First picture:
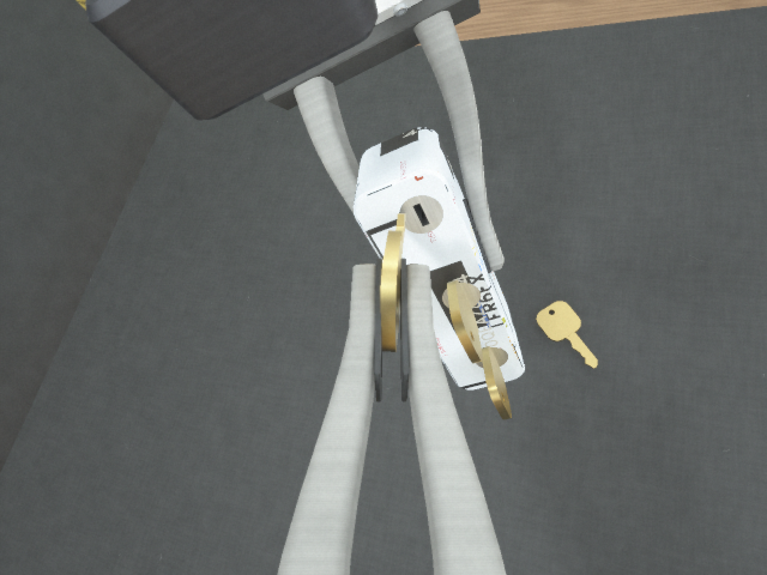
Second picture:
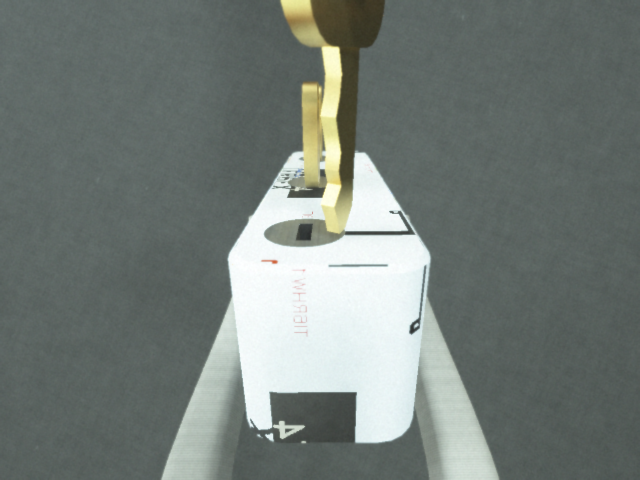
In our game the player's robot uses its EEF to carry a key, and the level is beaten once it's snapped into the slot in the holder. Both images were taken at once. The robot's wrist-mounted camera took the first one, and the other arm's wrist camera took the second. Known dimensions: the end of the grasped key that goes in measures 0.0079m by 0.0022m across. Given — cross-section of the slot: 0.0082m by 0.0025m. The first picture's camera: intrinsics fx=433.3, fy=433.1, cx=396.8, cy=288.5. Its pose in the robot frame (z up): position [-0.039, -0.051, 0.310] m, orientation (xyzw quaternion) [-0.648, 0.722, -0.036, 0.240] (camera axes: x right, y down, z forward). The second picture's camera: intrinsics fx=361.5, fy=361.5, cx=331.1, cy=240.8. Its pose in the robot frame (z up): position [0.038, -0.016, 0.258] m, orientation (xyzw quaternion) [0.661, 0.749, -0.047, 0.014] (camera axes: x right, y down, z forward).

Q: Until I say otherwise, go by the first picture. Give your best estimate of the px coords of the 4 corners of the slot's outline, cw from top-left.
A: (412, 205), (419, 203), (429, 223), (422, 226)
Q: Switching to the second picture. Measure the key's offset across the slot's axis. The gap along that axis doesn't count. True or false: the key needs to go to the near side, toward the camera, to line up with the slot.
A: False
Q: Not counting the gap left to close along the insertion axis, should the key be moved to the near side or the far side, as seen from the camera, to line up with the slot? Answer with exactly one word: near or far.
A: far
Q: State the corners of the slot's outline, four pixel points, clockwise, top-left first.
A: (299, 223), (312, 223), (310, 240), (295, 240)
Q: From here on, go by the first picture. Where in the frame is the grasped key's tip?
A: (401, 216)
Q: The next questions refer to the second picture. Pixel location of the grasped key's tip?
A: (336, 229)
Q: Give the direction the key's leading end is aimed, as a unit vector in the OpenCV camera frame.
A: [-0.02, 0.88, 0.47]
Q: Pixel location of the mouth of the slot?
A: (304, 231)
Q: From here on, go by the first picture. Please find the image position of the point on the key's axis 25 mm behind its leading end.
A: (396, 260)
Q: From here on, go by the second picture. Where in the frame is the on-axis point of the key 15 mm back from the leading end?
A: (338, 135)
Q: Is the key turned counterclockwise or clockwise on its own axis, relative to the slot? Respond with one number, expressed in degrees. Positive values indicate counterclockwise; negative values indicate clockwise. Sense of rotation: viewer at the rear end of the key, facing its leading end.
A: -25
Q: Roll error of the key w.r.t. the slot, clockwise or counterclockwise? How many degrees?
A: 25° clockwise
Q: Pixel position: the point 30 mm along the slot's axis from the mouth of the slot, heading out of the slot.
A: (298, 31)
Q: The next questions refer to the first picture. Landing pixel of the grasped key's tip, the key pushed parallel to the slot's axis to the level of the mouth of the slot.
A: (401, 214)
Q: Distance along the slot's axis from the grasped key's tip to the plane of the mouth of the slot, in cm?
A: 0.1 cm
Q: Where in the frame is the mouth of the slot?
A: (421, 215)
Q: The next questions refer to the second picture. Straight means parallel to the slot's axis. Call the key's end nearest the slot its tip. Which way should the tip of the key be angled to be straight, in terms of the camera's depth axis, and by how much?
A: Toward the camera, 6°
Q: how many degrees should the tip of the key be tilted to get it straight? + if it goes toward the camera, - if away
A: +6°
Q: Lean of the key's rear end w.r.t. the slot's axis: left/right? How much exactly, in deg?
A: 1° right
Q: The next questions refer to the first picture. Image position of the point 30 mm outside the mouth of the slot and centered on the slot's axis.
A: (425, 276)
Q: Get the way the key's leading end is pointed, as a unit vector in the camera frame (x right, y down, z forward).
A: [0.07, -0.59, 0.80]
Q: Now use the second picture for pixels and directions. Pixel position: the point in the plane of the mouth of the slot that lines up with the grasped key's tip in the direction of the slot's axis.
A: (336, 237)
